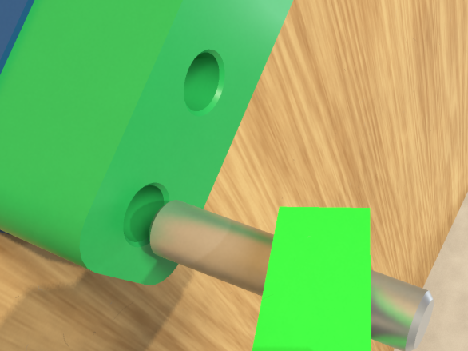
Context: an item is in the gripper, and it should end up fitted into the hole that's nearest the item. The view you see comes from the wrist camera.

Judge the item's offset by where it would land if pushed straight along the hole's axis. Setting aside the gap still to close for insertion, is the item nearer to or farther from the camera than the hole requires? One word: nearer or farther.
farther
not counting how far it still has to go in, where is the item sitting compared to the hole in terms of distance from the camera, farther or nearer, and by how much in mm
farther, 1.1 mm
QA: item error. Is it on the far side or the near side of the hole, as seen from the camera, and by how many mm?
Far side, 1.1 mm
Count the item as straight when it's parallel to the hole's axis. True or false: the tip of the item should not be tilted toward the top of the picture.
False
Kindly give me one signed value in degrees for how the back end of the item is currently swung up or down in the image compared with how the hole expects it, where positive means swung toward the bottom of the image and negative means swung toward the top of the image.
-2°
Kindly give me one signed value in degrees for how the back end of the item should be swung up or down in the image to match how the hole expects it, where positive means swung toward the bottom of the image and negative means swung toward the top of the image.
+2°
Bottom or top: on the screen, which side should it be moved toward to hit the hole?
top
